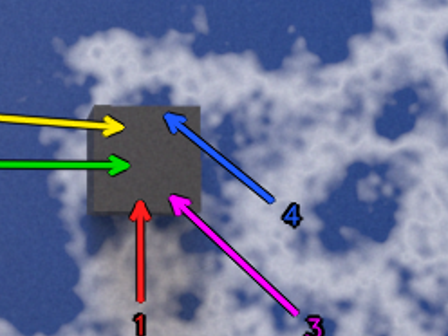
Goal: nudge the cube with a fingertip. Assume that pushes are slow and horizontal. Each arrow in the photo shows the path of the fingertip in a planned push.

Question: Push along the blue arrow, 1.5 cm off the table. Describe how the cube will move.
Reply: It slides, and turns counterclockwise by about 40° (seen from above).
